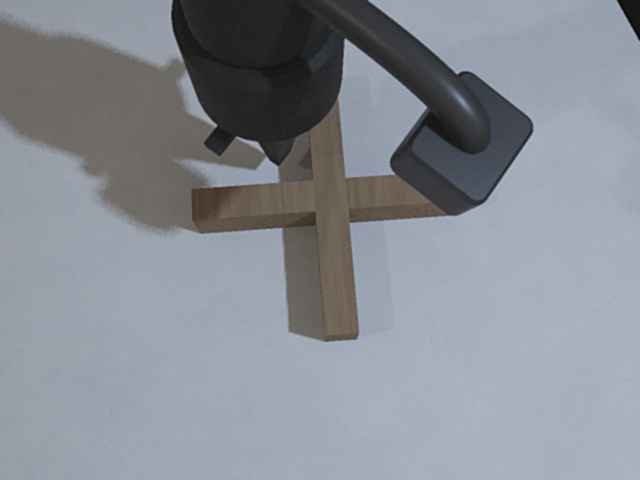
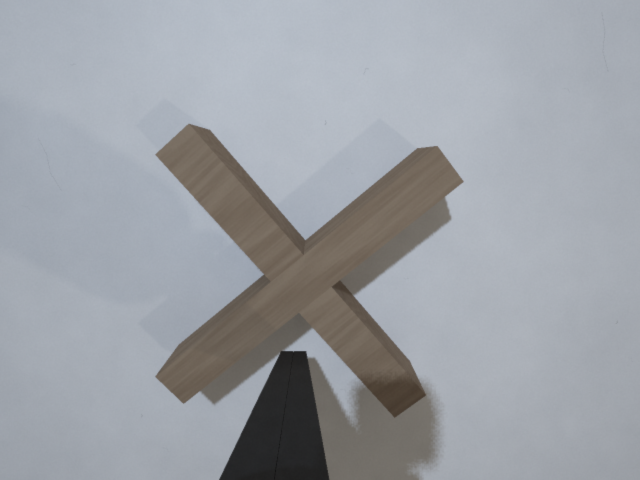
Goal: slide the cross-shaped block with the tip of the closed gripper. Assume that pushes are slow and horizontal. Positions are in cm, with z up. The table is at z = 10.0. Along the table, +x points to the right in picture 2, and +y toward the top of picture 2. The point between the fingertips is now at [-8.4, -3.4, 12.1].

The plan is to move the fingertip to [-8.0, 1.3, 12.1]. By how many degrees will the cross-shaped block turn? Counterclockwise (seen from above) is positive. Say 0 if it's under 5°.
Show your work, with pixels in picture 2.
The push goes from [293, 355] to [300, 262].
In picture 2, it goes mostly up.
The center of mass is at [302, 273].
The push's line passes through the center of mass.
Pushing up, through the center of mass, slides it with almost no turn.
Answer: 0

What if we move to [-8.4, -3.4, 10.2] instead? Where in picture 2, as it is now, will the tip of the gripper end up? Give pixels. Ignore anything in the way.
[295, 337]
